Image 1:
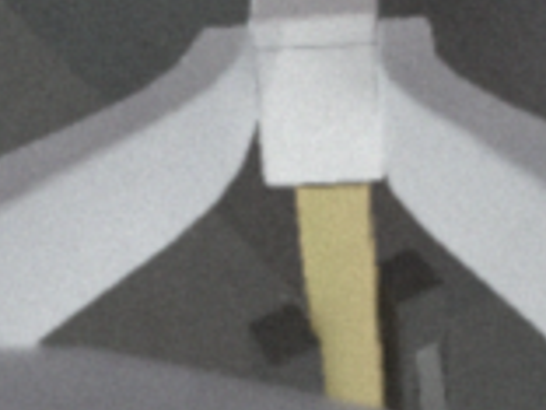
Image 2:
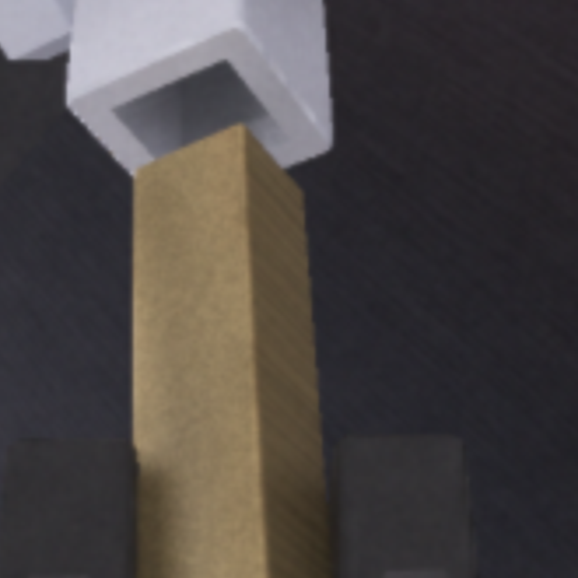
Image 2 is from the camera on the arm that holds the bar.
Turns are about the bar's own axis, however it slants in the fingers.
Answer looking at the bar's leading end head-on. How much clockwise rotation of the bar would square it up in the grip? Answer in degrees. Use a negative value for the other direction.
-30
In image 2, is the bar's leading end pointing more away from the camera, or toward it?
away
